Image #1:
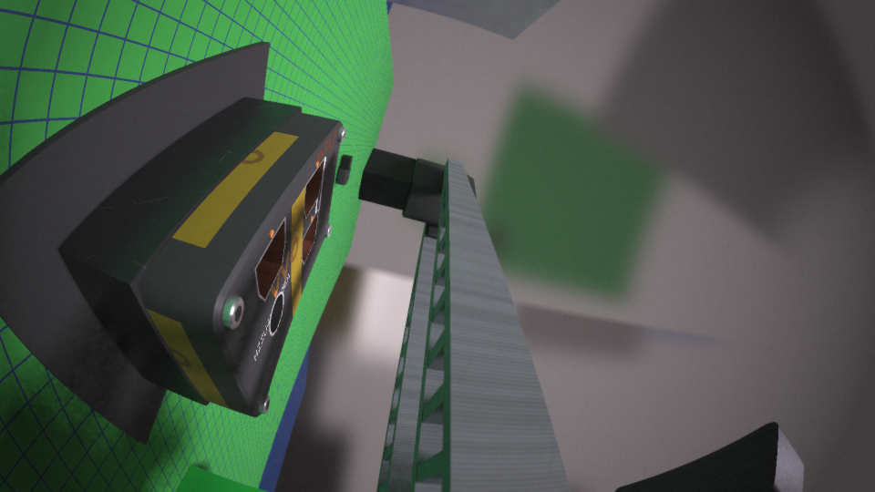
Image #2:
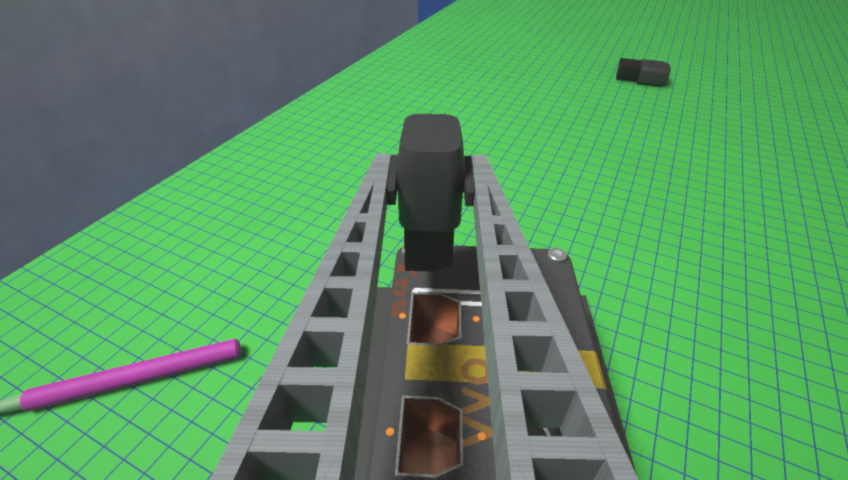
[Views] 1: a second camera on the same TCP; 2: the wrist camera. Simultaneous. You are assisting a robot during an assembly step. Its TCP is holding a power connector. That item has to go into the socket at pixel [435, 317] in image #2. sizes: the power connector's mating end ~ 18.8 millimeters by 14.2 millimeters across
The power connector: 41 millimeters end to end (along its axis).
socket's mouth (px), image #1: (313, 189)
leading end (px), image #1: (364, 174)
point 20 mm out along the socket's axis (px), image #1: (368, 203)
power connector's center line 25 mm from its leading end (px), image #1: (428, 191)
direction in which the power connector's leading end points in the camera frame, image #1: [-0.95, -0.24, -0.19]
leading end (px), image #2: (429, 250)
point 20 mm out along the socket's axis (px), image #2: (436, 273)
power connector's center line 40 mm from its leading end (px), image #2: (431, 136)
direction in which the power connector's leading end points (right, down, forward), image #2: [-0.01, 0.75, 0.66]
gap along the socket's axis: 15.5 mm
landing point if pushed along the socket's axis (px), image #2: (428, 284)
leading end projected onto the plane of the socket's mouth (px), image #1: (326, 165)
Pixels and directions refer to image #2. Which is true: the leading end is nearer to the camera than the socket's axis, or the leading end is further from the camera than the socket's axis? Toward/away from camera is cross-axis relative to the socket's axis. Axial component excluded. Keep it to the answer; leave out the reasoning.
further
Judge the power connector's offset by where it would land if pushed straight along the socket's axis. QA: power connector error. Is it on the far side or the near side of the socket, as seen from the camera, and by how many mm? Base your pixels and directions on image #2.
Far side, 14.2 mm
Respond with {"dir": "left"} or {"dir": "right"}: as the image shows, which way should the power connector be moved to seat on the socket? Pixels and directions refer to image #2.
{"dir": "right"}
